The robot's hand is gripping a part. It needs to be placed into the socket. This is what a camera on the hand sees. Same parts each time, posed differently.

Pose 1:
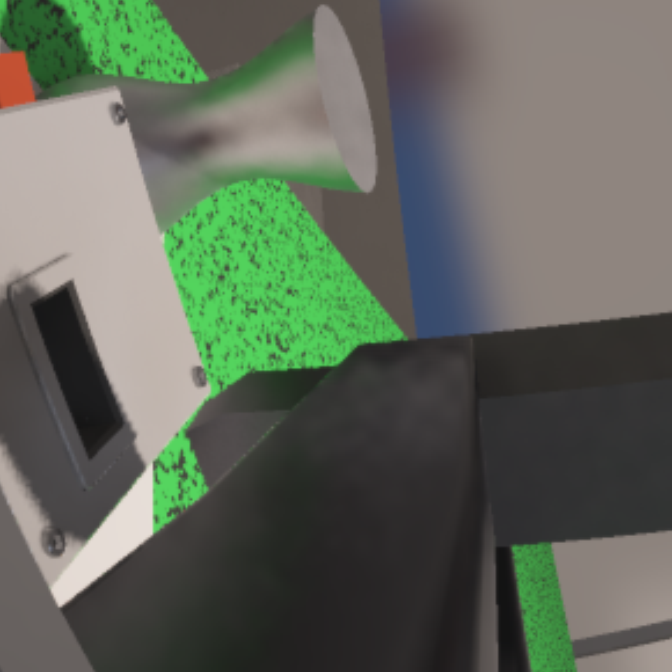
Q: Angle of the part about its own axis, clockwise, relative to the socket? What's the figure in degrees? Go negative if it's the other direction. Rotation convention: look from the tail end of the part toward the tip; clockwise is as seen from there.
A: -9

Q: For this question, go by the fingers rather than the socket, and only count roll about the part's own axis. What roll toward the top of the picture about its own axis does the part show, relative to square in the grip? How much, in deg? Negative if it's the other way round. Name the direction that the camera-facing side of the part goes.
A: -2

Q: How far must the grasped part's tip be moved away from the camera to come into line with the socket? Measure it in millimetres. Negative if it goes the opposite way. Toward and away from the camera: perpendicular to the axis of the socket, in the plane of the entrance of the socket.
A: -10.5

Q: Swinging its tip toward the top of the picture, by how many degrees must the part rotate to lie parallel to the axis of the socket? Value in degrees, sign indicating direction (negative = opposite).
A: -7
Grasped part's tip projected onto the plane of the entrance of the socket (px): (134, 468)
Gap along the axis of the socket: 14.1 mm

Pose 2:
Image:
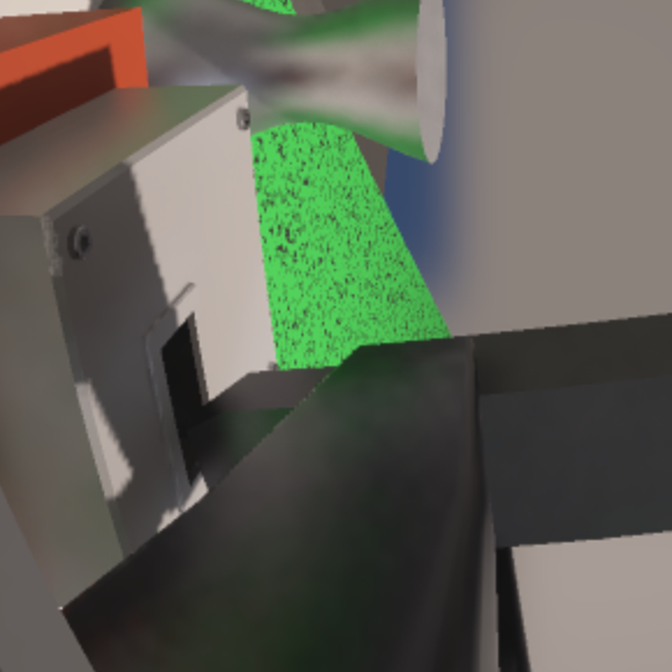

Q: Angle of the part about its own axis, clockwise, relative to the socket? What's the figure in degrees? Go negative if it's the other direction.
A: 0

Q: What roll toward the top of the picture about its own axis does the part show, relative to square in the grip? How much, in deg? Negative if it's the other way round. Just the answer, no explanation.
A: 0

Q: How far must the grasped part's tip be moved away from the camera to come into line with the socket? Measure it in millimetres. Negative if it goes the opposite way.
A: 0.7

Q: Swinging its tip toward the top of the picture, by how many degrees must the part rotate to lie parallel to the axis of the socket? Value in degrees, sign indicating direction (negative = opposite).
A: 6
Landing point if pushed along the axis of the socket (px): (186, 455)
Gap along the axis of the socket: 3.8 mm

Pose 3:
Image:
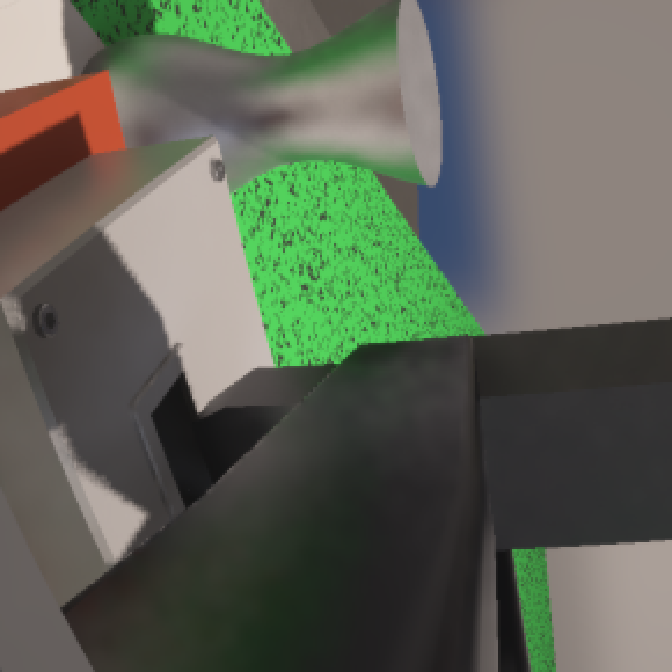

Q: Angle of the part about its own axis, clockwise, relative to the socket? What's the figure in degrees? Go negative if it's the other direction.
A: 0

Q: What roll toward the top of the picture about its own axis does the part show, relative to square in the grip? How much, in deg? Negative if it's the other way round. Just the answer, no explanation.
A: 0

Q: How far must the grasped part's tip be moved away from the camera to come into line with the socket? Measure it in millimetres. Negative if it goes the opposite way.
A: -2.6

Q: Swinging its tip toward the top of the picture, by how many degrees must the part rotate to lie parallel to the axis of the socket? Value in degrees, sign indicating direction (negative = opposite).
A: -2
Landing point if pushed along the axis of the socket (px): (198, 450)
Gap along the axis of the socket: 2.9 mm

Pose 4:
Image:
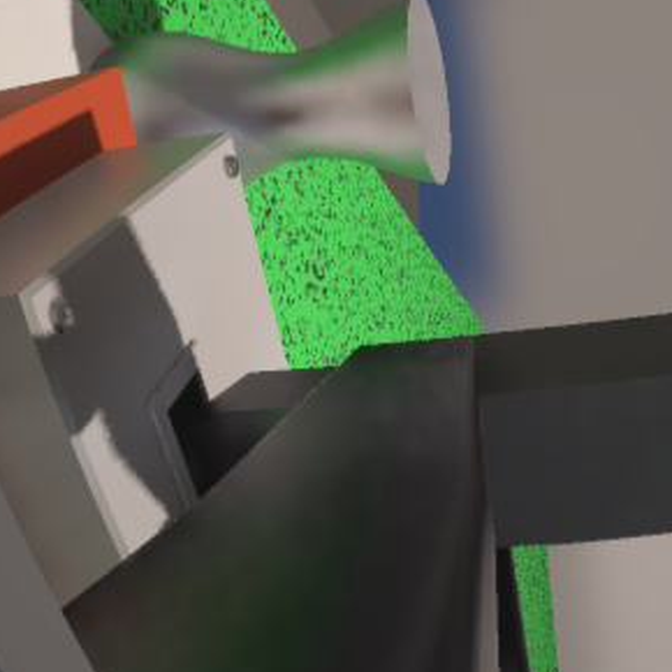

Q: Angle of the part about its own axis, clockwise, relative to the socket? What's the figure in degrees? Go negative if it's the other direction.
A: 0

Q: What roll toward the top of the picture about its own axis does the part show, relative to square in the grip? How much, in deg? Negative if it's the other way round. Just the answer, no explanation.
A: 0

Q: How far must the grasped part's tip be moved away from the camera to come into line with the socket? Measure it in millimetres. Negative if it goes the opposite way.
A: 0.0

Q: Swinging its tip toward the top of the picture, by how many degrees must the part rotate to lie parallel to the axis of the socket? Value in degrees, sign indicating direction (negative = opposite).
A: 0
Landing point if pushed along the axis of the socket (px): (207, 457)
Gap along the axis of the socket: 0.1 mm

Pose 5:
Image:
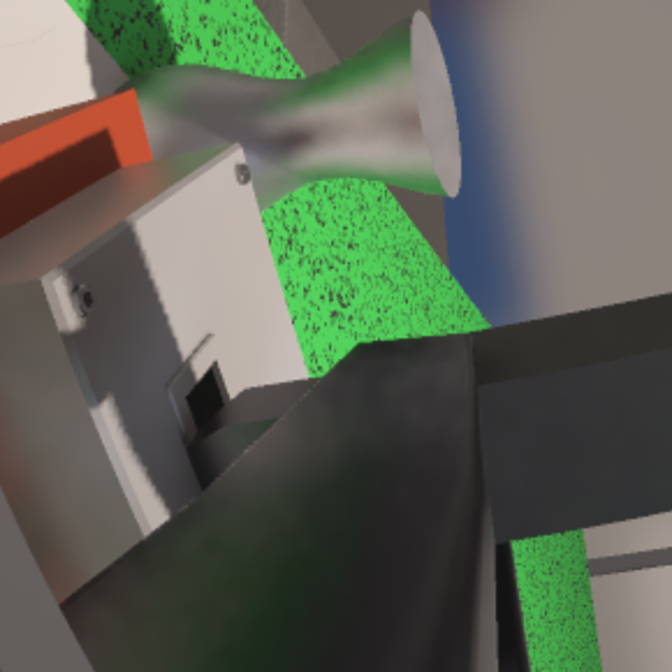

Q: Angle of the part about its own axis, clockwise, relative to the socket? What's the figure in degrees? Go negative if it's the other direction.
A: 0

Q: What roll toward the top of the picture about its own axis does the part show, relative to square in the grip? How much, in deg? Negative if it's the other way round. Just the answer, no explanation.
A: 2

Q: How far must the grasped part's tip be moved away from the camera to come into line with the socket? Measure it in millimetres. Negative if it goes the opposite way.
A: 8.5

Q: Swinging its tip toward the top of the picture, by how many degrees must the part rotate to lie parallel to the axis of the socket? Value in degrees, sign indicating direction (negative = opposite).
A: 2
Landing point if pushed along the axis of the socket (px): (205, 478)
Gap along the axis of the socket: 0.5 mm

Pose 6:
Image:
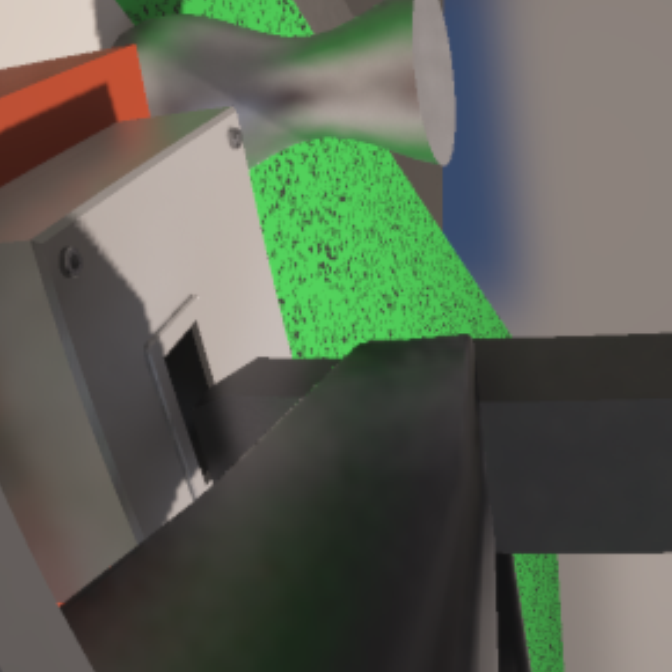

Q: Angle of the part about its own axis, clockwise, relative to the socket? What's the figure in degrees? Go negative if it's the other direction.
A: 0

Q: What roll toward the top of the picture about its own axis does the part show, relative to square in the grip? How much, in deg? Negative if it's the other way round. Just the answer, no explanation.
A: 0

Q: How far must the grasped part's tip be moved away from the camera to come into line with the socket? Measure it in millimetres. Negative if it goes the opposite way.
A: 8.2

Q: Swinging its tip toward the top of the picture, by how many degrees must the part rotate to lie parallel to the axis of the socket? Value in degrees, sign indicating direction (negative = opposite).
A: -3
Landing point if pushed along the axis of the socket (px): (178, 437)
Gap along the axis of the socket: 6.1 mm

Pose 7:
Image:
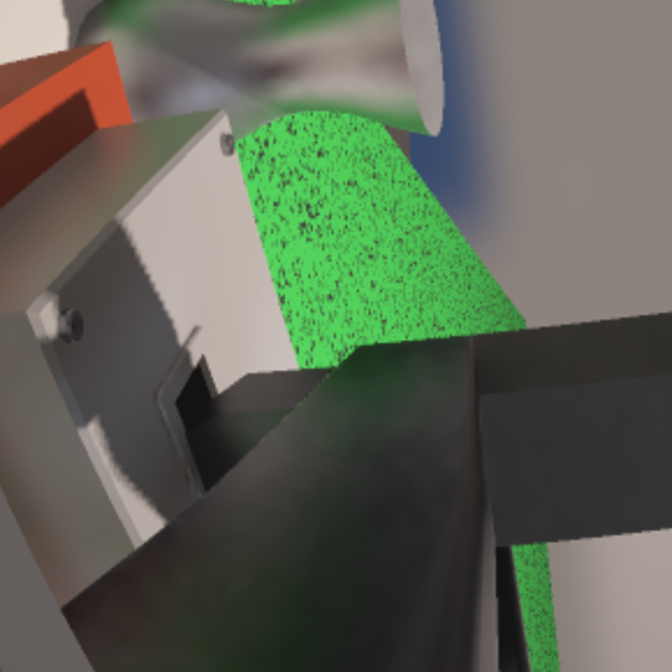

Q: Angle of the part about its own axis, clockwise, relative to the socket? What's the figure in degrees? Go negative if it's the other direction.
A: 5

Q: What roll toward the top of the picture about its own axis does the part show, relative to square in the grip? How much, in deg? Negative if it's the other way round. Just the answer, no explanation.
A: 0

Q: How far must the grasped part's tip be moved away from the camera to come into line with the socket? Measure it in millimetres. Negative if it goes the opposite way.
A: 4.5

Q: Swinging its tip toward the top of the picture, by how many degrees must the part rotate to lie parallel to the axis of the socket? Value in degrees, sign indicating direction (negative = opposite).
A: 0
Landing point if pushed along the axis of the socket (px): (203, 459)
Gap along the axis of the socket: 0.3 mm

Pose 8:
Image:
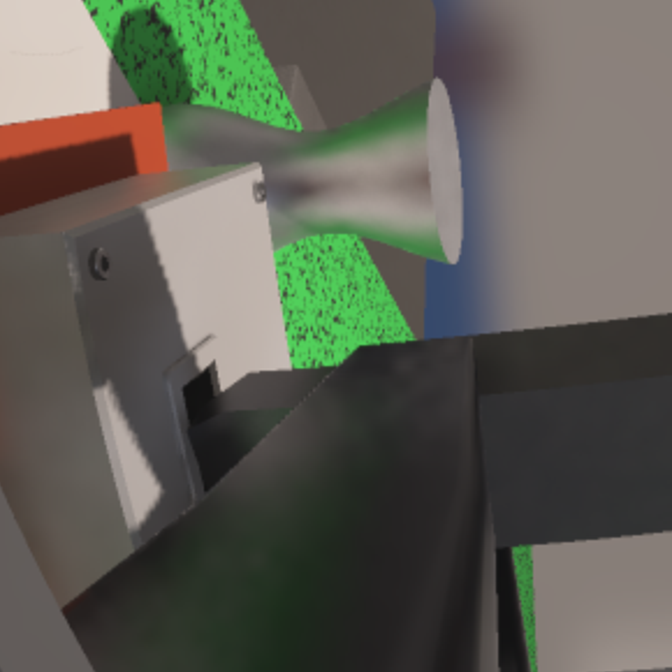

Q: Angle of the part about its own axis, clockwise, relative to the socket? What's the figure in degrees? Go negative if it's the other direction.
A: -10

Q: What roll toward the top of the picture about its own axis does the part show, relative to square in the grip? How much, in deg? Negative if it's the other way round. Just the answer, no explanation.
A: 0

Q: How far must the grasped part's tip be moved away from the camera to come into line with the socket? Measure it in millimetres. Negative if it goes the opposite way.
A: 4.9

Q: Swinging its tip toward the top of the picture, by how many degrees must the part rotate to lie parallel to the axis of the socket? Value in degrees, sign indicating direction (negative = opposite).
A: 2
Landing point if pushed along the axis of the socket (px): (201, 457)
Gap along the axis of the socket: 1.1 mm
